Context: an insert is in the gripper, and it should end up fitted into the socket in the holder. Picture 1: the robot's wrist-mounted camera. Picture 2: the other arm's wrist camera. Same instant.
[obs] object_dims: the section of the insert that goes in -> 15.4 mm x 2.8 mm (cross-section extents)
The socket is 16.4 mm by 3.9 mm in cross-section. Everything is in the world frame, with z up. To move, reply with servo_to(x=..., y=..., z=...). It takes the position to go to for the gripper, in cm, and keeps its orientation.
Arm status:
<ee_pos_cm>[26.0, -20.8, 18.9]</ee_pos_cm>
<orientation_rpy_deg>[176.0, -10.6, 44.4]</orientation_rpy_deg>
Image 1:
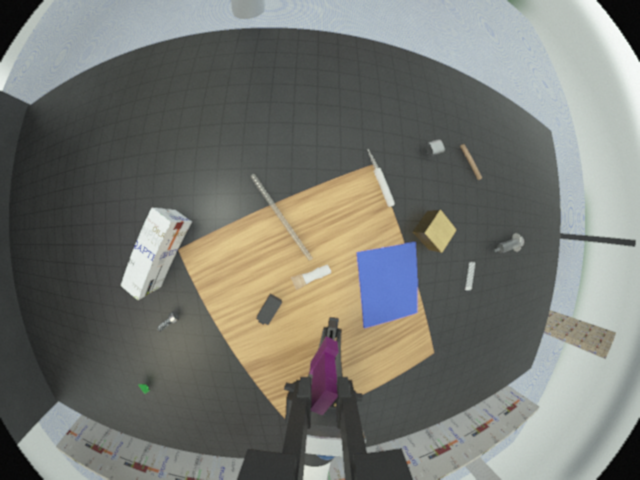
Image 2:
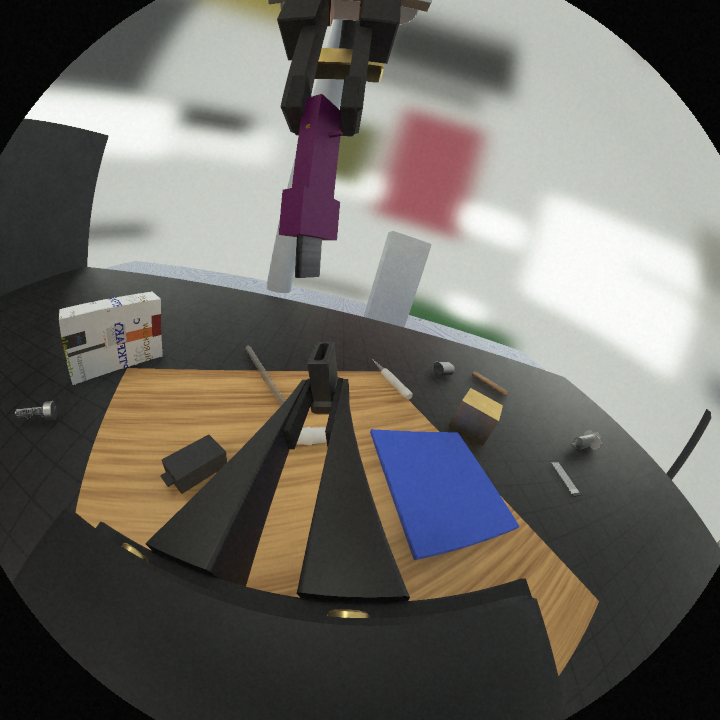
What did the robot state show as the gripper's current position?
[26.0, -20.8, 18.9]
